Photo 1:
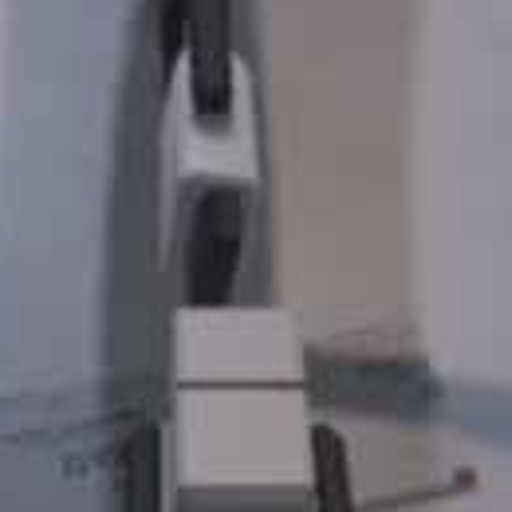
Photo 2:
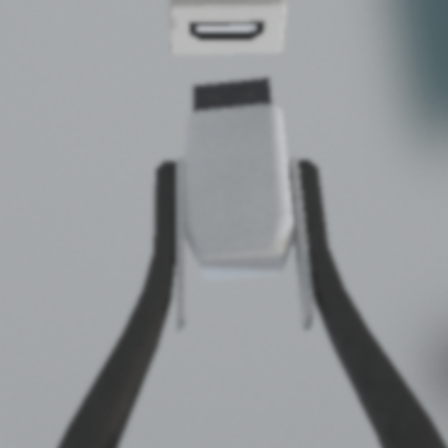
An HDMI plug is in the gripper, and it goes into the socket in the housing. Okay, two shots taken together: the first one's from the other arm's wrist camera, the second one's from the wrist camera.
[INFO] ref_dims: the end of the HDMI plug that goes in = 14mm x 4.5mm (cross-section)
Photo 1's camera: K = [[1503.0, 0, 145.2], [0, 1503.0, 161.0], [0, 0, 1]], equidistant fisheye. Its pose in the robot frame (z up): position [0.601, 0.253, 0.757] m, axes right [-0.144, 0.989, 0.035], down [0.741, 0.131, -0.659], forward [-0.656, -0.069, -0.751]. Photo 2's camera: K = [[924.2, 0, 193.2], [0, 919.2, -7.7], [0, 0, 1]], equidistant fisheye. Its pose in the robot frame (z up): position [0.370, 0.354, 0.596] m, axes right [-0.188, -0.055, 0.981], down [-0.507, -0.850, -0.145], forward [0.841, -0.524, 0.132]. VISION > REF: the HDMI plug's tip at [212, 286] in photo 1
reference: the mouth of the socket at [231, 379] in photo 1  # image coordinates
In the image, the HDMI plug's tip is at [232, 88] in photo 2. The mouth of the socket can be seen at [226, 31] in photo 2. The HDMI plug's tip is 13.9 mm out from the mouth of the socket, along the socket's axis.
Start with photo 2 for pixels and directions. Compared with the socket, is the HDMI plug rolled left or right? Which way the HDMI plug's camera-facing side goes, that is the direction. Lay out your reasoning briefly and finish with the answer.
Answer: Across its tip, its midline runs from [193, 92] to [270, 84]
Matched to the socket, that would run from [193, 88] to [270, 88]
So it's rolled about 8° left
=> left

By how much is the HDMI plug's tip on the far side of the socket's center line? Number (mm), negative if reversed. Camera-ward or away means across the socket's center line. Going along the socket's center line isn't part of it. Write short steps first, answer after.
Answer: Photo 2: tip at [232, 88], socket at [226, 31]
Photo 1: tip at [212, 286], socket at [231, 379]
Let g be the gap along the axis, d the offset away from photo 2's camera, and s the offset to the right in photo 2
s ≈ 0.0 mm
In photo 2 it looks 10.5 mm out along the axis: 0.67 g + 0.74 d = 10.5
In photo 1 it looks -1.6 mm across the axis (right is positive): -0.98 d + 0.18 s = -1.6
Solving: g = 13.9 mm, d = 1.6 mm
=> 1.6

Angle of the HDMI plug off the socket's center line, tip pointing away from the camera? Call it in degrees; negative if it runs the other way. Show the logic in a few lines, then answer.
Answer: Tip at [232, 88]
30 mm back along its center line: [239, 221]
If it were straight, that would be at [244, 221]
The difference has a component of 0.6 px toward the camera
At about 3.64 px/mm, that's 0.6 / 3.64 = 0.2 mm
Its rear end leans asin(0.2 / 30) = 0° that way
=> 0
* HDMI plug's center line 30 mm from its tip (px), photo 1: [204, 125]
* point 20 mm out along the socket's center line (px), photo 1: [224, 250]
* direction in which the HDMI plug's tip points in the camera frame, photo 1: [0.00, 0.62, -0.79]
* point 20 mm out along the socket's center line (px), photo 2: [233, 106]
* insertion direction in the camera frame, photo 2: [-0.04, -0.63, 0.77]
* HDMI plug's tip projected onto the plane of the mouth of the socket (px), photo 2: [227, 37]
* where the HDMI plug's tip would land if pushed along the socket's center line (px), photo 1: [216, 378]
